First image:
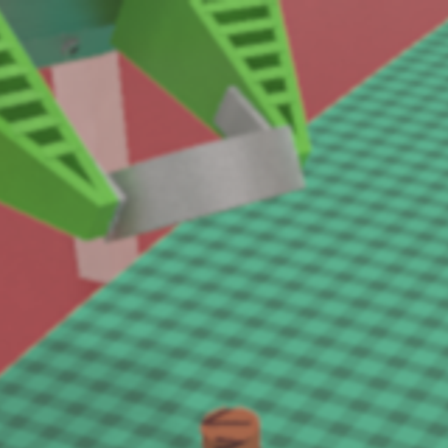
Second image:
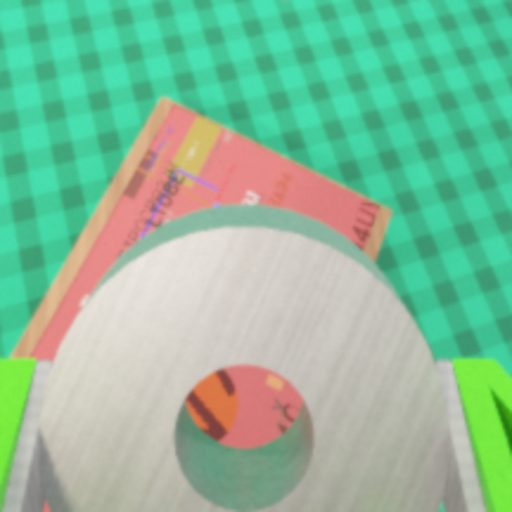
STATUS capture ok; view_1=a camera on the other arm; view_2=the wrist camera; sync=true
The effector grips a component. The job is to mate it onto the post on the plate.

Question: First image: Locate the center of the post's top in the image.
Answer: (230, 424)
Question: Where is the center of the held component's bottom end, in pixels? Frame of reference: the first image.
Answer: (204, 215)
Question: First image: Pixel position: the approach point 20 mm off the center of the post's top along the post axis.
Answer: (224, 351)
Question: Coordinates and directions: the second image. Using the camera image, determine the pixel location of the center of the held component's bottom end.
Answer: (244, 384)
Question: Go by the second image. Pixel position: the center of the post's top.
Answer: (199, 402)
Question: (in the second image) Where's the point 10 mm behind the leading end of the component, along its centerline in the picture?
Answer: (244, 422)
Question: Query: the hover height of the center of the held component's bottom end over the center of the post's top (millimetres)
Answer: 52.5
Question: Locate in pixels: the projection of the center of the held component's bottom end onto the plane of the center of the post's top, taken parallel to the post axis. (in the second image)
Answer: (197, 424)
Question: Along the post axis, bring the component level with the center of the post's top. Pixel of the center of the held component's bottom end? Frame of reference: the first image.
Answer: (221, 418)
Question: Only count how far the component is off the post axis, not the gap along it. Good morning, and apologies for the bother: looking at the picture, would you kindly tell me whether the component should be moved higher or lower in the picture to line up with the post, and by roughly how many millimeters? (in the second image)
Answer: Higher, by 3.3 mm
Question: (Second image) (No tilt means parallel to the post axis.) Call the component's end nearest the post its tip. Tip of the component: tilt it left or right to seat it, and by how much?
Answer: Left by 8°
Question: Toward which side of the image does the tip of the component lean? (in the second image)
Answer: Right
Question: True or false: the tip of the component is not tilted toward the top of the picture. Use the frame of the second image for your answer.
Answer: False
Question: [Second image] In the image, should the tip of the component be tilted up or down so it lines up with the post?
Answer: down
